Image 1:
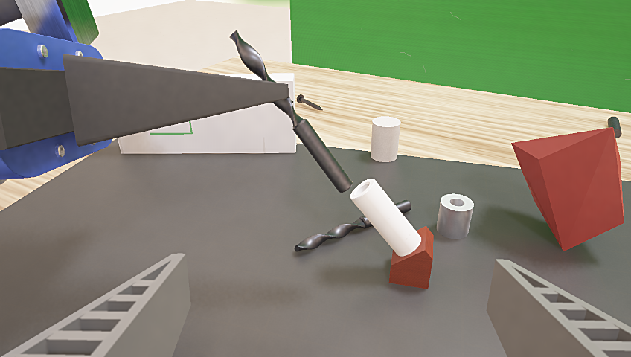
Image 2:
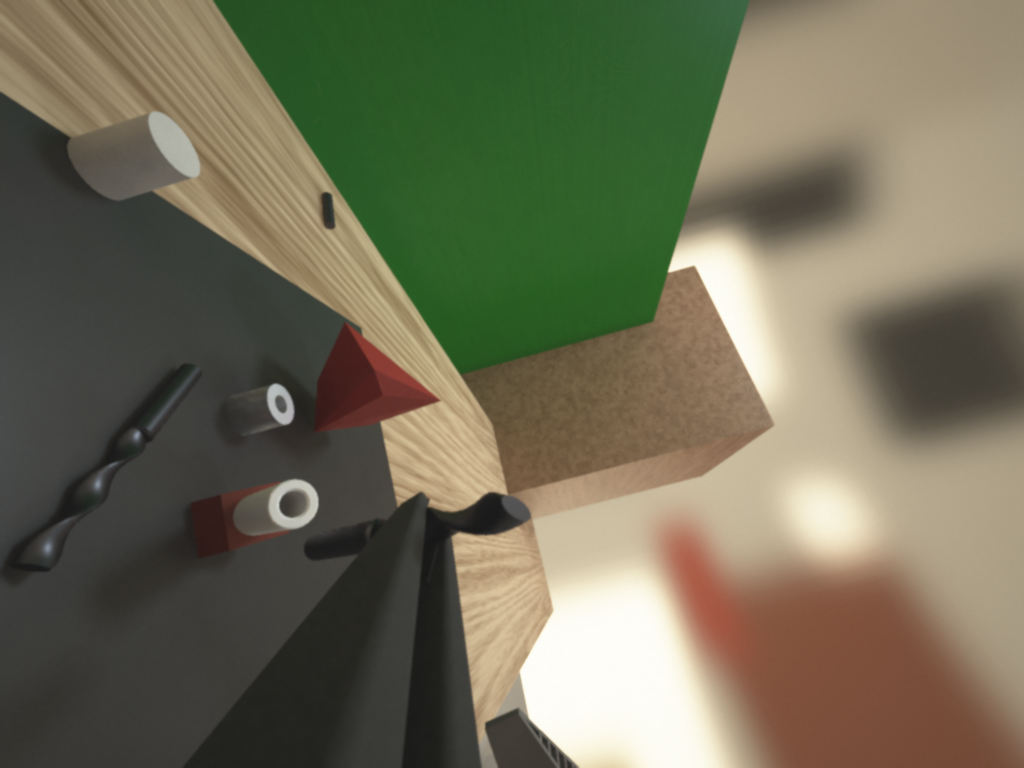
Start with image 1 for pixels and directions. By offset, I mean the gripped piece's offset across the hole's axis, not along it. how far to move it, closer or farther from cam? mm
farther, 13.2 mm
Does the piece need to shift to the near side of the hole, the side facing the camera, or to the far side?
far
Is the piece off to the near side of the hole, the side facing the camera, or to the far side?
near
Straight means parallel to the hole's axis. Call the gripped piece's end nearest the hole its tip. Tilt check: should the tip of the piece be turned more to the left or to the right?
right
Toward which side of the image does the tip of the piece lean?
Left
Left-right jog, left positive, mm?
-5.8 mm
